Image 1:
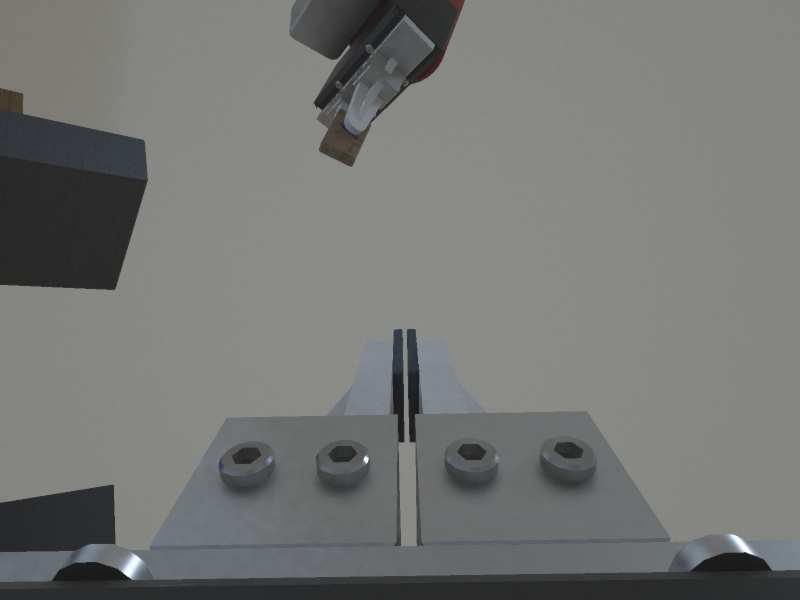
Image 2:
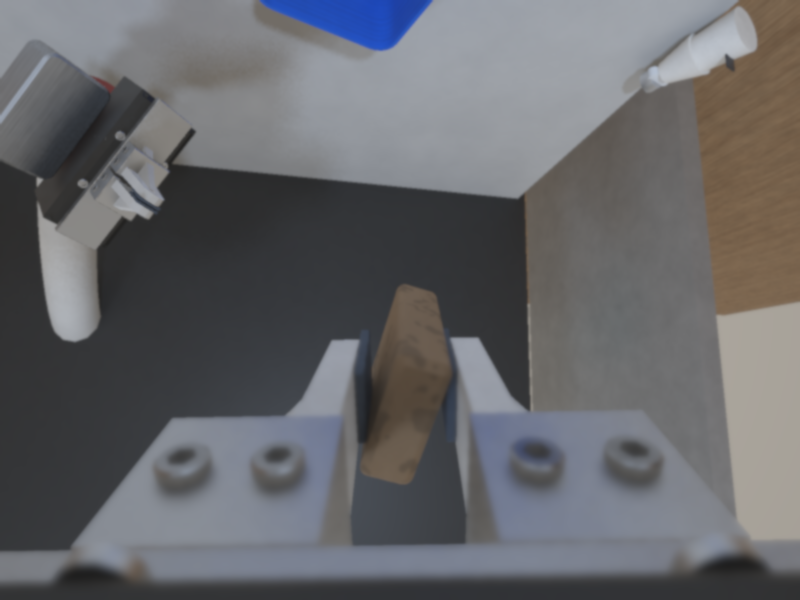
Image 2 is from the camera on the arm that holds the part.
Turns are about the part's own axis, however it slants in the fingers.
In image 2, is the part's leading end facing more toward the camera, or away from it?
Away
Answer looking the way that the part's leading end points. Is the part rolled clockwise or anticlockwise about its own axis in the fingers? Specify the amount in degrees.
Clockwise, 18 deg
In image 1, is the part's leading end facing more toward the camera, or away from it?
Toward
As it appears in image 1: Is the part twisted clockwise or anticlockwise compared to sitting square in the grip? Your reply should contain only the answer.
Anticlockwise
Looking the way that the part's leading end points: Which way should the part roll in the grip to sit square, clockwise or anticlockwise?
Anticlockwise
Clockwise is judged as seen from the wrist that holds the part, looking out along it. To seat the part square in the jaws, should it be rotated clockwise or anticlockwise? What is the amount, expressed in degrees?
Anticlockwise, 18 deg
